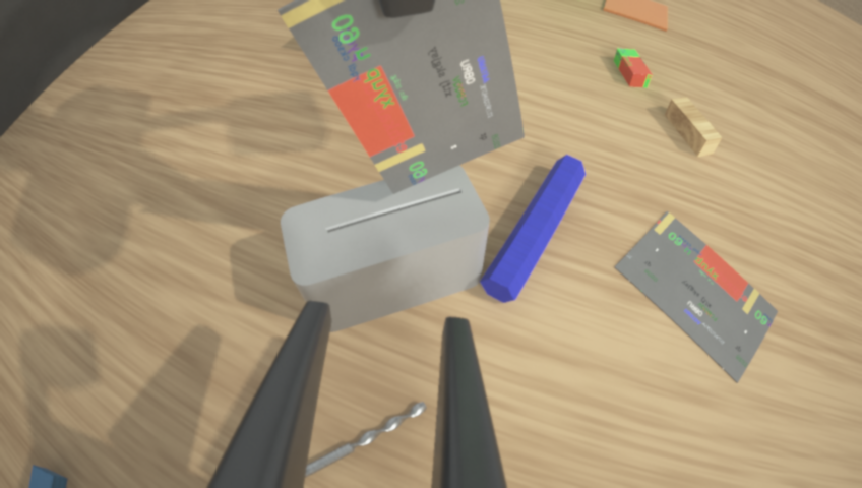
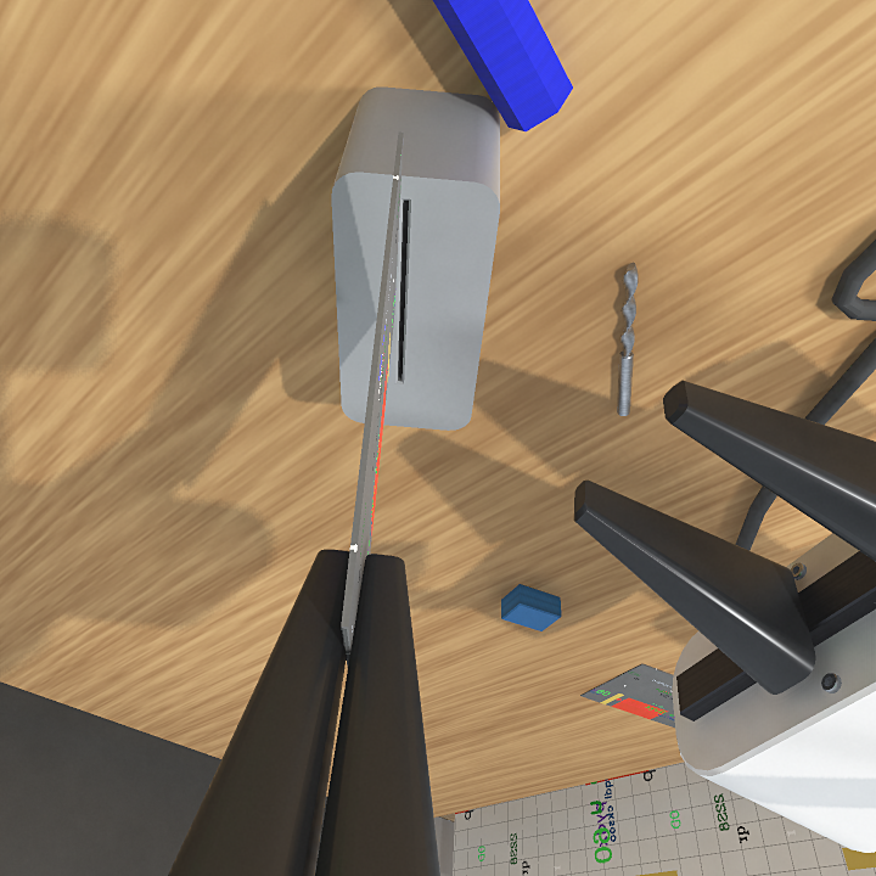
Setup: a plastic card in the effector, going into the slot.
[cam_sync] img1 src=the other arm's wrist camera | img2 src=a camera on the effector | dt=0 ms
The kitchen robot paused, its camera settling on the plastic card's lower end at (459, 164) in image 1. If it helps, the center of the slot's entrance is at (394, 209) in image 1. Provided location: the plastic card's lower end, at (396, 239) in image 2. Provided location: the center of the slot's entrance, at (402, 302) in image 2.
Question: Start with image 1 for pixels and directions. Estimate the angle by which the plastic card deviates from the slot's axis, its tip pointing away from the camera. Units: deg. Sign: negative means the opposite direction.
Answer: 5.6
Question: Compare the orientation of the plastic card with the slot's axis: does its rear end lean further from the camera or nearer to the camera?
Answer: Nearer
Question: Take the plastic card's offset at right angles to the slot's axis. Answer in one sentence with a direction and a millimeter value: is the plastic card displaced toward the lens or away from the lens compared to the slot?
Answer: It is displaced 9 mm away from the lens.
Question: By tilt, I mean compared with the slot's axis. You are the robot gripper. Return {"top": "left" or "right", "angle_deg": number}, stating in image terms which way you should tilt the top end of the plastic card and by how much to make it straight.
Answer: {"top": "right", "angle_deg": 14.4}
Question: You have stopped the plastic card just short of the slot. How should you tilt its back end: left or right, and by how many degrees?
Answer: Right, 14.4°
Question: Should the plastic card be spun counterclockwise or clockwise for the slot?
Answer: Counterclockwise
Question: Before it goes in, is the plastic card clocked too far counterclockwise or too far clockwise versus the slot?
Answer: clockwise
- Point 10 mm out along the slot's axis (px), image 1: (392, 193)
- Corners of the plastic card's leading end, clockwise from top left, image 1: (396, 191), (520, 137), (521, 139), (396, 193)
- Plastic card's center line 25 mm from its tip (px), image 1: (442, 121)
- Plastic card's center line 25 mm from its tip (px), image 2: (385, 339)
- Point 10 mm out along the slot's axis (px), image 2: (398, 327)
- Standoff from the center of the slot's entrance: 15 mm
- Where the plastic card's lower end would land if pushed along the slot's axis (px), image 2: (402, 203)
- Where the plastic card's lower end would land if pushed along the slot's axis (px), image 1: (458, 189)
